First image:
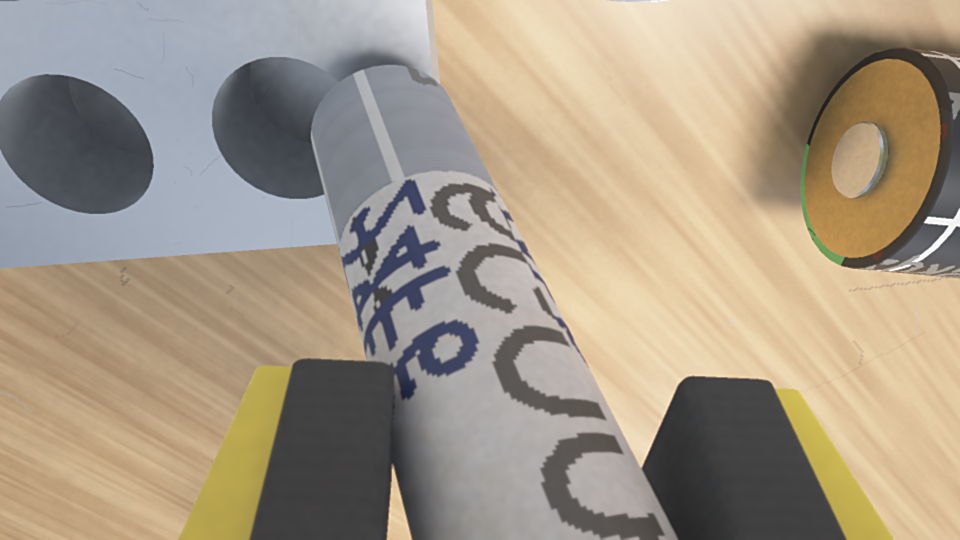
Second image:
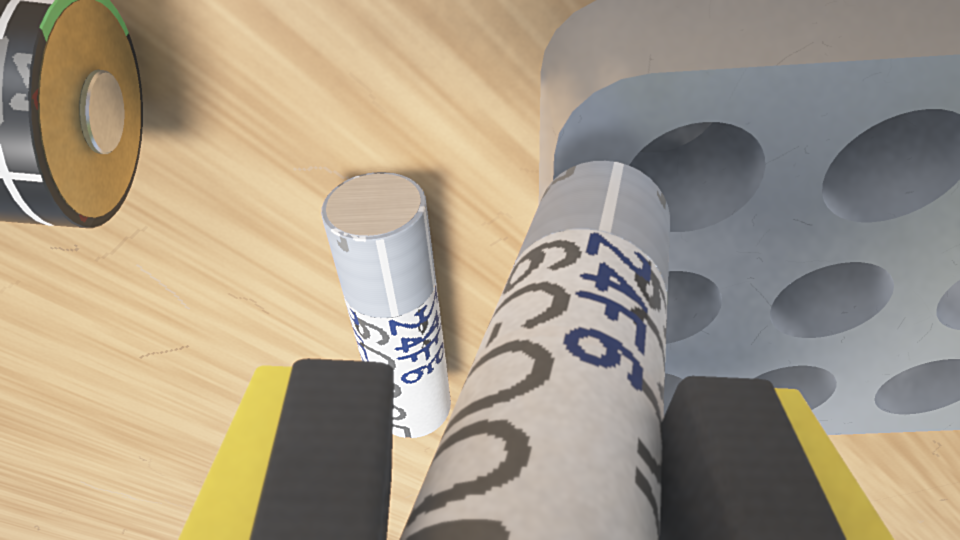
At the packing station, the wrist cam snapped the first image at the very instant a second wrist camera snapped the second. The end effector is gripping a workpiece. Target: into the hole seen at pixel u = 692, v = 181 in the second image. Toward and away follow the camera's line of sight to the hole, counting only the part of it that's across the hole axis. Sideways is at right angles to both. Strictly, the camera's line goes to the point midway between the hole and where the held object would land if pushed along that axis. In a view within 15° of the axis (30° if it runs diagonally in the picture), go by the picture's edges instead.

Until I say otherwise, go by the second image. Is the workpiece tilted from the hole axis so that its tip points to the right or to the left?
right
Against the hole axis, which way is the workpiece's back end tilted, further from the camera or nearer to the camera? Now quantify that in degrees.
20° nearer
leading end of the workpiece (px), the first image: [384, 129]
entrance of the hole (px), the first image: [288, 132]
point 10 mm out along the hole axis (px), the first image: [272, 163]
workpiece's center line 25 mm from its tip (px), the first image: [437, 269]
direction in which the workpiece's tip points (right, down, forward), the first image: [-0.30, -0.71, 0.64]
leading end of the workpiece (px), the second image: [602, 220]
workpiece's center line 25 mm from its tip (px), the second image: [580, 322]
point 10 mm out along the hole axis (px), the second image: [710, 228]
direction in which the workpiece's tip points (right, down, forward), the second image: [0.26, -0.51, 0.82]
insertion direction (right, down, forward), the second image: [-0.01, -0.72, 0.69]
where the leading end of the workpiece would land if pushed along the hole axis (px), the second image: [596, 194]
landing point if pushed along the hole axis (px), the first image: [387, 113]
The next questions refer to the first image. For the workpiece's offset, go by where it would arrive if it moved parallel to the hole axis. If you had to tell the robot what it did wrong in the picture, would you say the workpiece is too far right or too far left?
I'd say it's too far right.
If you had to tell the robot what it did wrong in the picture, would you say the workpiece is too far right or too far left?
I'd say it's too far right.
